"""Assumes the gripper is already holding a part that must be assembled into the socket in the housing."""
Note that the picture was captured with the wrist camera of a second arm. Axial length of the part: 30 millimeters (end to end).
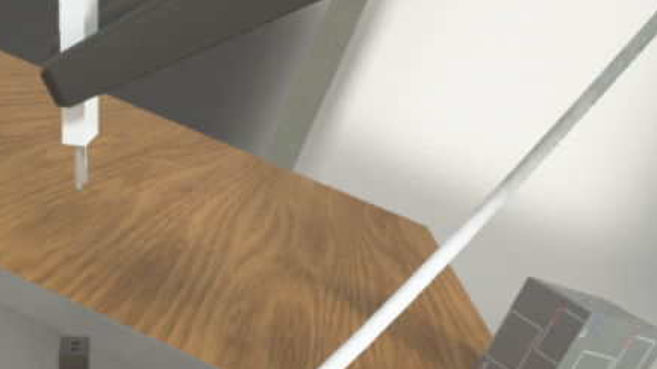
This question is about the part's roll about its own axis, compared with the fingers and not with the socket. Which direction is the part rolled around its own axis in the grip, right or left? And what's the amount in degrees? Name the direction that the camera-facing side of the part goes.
Hard to tell from this view: somewhere between 24 deg left and 10 deg right. A closer look or another angle would help.

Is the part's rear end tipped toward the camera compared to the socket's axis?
Yes

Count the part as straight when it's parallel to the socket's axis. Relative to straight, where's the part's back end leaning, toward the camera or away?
It's leaning toward the camera.

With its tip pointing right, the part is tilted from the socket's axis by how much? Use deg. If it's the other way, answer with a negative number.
0

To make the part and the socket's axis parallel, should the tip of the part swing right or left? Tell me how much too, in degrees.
0 deg

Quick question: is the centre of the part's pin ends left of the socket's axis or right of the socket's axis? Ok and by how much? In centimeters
Right, 0.1 cm

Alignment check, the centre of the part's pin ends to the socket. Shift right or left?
Left

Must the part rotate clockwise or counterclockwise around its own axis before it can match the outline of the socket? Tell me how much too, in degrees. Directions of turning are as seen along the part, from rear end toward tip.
Unclear from this view: probably between 10 deg clockwise and 24 deg counterclockwise. I'd look again from closer, or from another side.

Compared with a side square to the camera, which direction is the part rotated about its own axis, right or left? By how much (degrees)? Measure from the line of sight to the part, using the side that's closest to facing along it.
Unclear from this view: probably between 41 deg left and 6 deg left. I'd look again from closer, or from another side.
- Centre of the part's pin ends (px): (81, 185)
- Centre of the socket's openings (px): (74, 345)
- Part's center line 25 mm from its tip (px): (79, 19)
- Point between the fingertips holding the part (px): (51, 76)
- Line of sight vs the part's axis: 68 deg
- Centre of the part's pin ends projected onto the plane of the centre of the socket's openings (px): (82, 345)
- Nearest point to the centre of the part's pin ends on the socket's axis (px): (72, 185)
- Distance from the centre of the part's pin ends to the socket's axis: 0.1 cm
